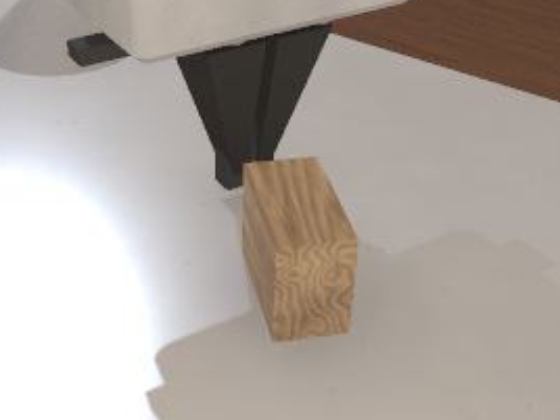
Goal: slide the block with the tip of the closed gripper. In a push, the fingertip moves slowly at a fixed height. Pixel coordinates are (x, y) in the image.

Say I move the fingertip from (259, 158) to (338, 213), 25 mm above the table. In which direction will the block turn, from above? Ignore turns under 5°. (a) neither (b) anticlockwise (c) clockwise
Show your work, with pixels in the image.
In the image, it goes mostly right.
The center of mass is at (295, 246). Projected to the push's height, it's at (296, 229).
The push's line passes above the center of mass.
Pushing right, above the center of mass, turns it clockwise.
Answer: c
